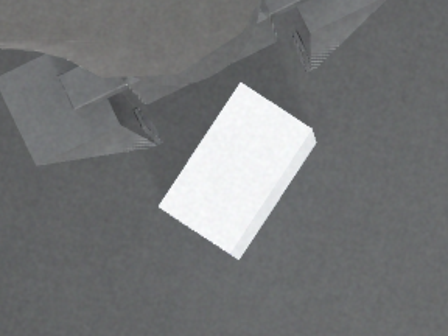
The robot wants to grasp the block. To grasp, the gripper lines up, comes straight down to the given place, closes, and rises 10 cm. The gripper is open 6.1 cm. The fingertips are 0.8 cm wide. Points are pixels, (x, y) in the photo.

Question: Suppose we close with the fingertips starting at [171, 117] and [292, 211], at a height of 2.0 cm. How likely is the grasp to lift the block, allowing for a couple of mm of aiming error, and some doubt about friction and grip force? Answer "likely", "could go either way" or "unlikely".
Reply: likely
